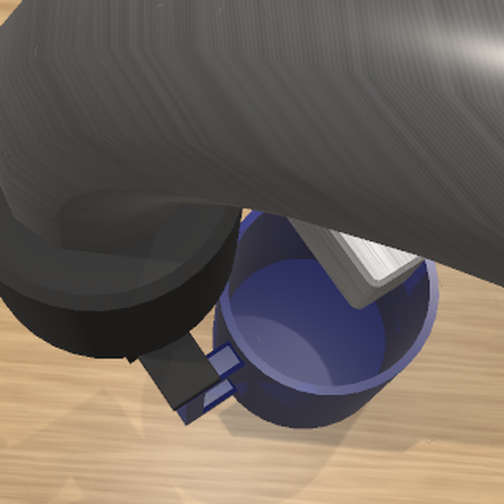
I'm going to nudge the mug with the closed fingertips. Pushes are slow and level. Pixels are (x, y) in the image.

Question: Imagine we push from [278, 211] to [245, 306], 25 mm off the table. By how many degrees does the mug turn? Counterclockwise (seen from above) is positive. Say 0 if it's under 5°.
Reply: 32
